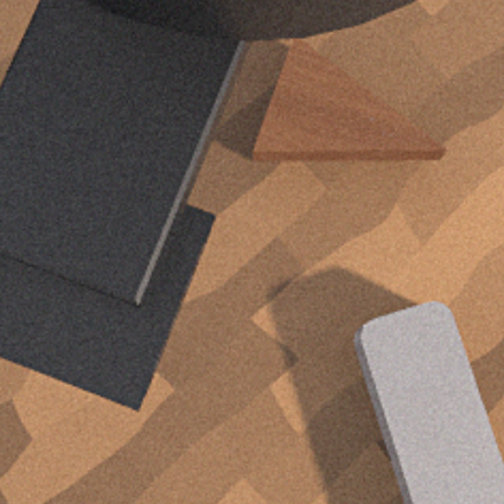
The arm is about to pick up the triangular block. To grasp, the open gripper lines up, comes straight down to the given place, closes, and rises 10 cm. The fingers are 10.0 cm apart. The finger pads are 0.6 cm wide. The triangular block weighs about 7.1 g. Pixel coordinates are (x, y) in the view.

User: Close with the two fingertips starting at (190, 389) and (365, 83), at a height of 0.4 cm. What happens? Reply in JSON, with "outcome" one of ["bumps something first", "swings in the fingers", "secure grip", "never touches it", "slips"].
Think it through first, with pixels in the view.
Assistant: Way in: clear.
The fingers overlap it by 0.9 cm from their tips.
Width at the pads: 2.4 cm
Once gripped, the pads press on it about 20° from head-on.
Weight: about 7.1 g
Center of mass: (330, 117), 0.4 cm horizontally from the middle of where it's gripped
The pads can hold that.
Answer: {"outcome": "secure grip"}
